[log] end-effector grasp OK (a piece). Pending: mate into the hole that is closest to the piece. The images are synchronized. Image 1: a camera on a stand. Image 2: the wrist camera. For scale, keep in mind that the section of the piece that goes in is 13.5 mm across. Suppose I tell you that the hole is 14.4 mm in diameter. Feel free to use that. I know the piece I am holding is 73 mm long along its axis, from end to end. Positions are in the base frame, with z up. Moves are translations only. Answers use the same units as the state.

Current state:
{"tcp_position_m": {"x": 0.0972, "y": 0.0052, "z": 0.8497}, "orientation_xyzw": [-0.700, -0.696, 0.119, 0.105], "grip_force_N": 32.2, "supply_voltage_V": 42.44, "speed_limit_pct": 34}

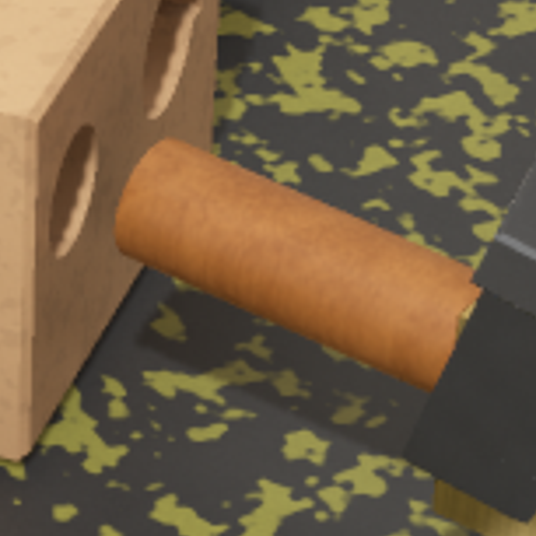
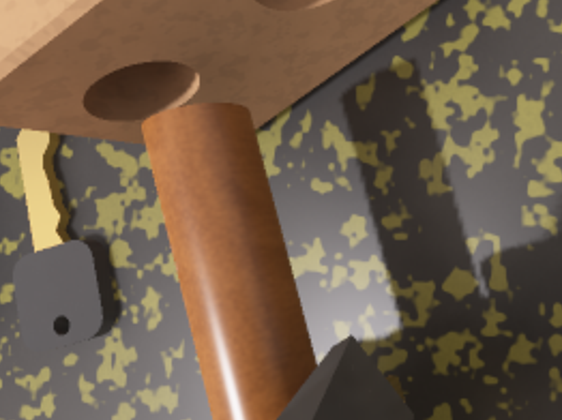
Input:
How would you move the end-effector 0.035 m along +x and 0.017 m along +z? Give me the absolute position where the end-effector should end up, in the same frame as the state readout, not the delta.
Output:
{"x": 0.1322, "y": 0.0052, "z": 0.8667}
